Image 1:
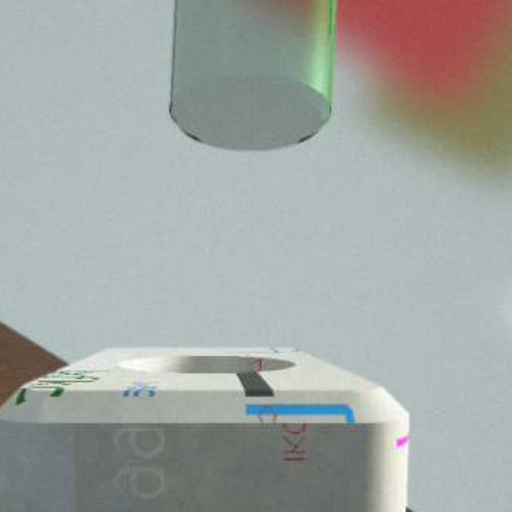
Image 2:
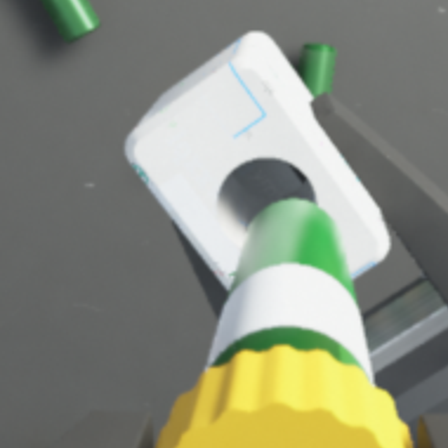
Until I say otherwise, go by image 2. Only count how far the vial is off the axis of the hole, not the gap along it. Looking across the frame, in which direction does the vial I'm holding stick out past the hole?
To the right.

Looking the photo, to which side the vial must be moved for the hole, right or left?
Left

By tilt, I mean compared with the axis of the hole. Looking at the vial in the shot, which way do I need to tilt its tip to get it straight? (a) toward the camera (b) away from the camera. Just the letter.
a

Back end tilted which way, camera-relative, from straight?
Toward the camera.
